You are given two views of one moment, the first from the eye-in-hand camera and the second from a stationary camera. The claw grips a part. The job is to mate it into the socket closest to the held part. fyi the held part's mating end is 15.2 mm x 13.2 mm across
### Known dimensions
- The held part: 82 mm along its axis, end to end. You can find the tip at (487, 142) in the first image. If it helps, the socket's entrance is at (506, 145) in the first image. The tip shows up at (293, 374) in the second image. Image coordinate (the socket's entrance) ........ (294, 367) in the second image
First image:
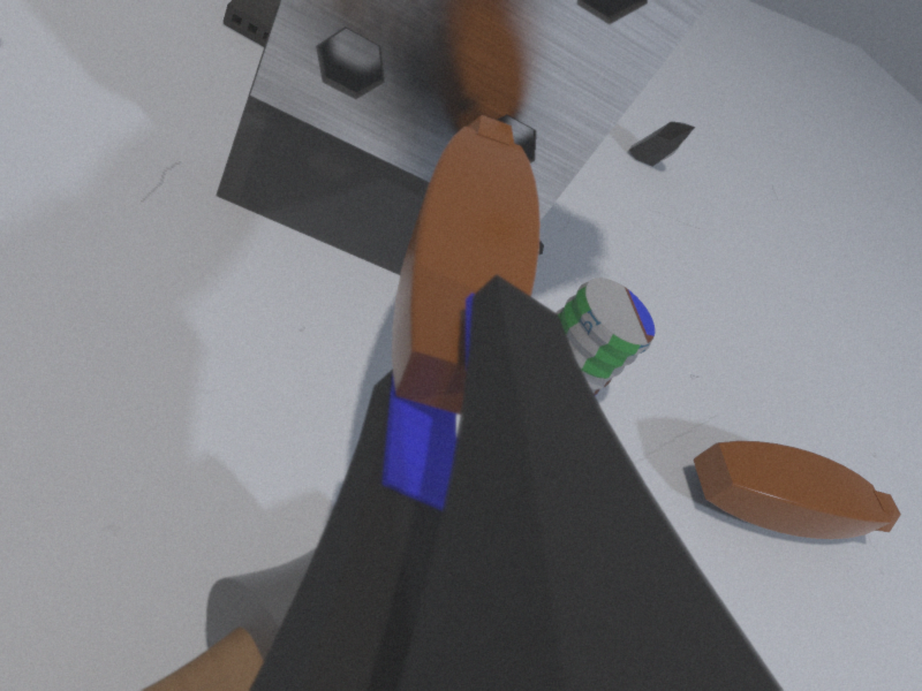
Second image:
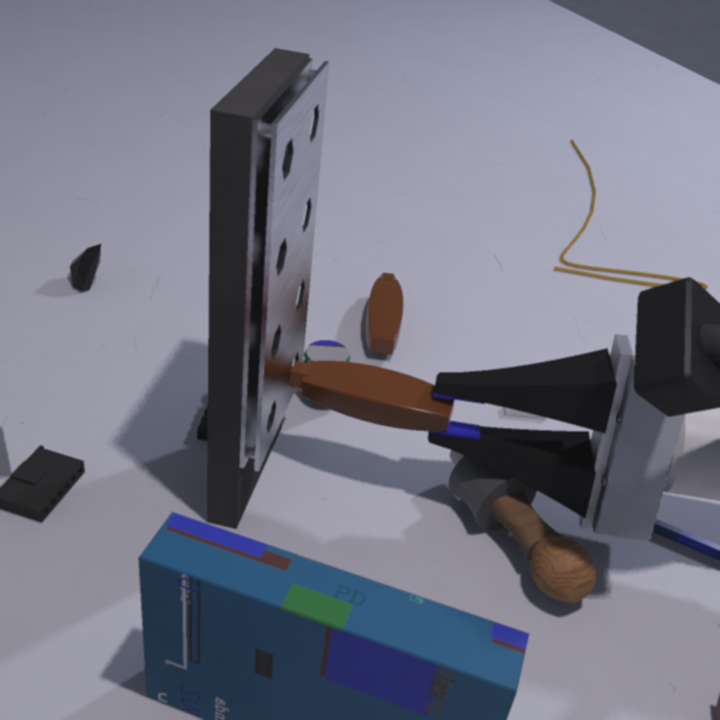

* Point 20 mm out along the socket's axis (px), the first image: (505, 192)
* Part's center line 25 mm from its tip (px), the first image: (478, 196)
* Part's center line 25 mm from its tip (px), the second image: (340, 386)
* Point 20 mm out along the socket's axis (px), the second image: (332, 375)
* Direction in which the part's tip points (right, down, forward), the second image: [-0.96, -0.23, 0.18]
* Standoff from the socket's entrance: 1 mm
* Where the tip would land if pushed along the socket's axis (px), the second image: (292, 374)
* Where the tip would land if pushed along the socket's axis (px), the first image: (487, 141)
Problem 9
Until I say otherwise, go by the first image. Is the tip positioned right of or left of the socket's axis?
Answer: Left
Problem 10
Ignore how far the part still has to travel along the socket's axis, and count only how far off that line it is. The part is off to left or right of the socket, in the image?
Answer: Left
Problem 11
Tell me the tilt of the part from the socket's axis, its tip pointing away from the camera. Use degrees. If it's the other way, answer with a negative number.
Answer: 3
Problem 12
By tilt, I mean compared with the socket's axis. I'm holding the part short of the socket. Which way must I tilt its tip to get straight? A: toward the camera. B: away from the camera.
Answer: A
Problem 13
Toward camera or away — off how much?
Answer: 1 mm toward the camera.
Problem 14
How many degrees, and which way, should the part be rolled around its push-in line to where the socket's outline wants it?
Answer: 11° clockwise.
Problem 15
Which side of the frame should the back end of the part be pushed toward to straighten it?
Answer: Right
